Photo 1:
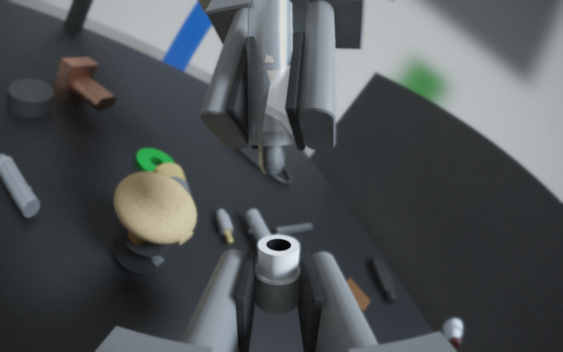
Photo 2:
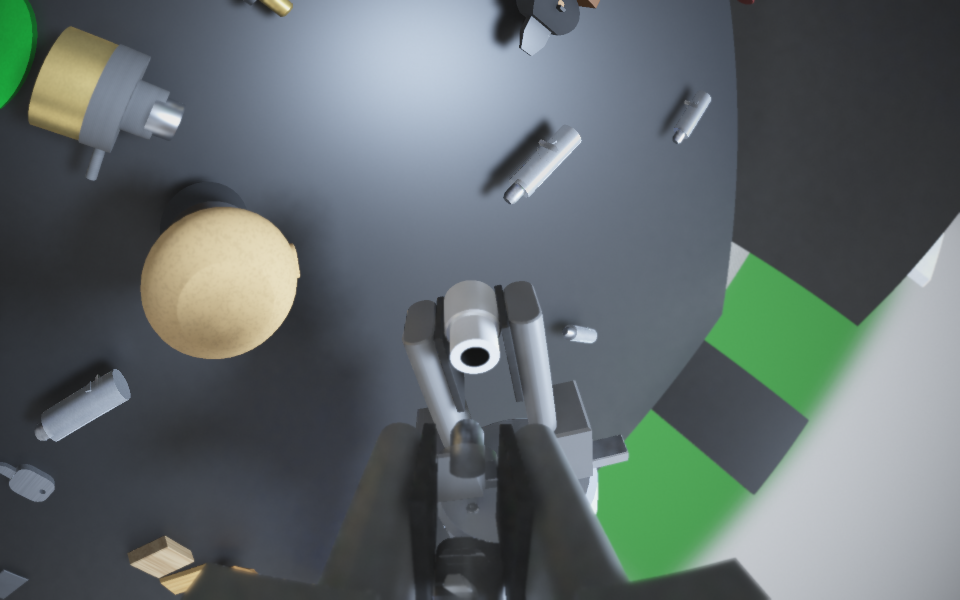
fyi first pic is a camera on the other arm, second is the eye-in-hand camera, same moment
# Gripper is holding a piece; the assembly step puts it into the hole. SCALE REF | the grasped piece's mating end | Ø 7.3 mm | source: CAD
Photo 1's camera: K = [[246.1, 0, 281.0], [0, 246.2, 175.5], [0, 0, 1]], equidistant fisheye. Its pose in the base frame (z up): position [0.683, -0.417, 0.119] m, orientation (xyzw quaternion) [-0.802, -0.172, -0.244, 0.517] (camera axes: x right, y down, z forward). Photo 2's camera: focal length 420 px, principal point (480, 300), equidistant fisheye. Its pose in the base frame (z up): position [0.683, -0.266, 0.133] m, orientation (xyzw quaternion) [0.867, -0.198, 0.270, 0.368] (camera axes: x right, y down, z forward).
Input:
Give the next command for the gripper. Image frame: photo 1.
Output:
Tilt the piece's tail end 2.7 degrees to the right, pivoting on its tip. Move the piece 2.8 mm to the right and 2.5 mm toward the viewer. Then push it straight in.
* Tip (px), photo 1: (271, 171)
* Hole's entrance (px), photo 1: (278, 244)
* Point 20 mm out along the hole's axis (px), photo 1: (281, 183)
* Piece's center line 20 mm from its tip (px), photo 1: (270, 102)
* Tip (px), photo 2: (466, 425)
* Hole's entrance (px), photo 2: (475, 357)
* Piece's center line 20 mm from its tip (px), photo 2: (467, 508)
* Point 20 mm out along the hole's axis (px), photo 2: (480, 419)
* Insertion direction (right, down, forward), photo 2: [-0.07, -0.62, 0.78]
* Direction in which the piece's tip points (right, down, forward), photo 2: [-0.03, -0.64, 0.77]
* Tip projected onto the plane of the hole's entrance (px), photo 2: (462, 352)
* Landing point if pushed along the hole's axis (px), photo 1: (269, 240)
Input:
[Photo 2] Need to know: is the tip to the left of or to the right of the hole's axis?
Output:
Left
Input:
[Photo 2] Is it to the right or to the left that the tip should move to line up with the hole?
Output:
Right
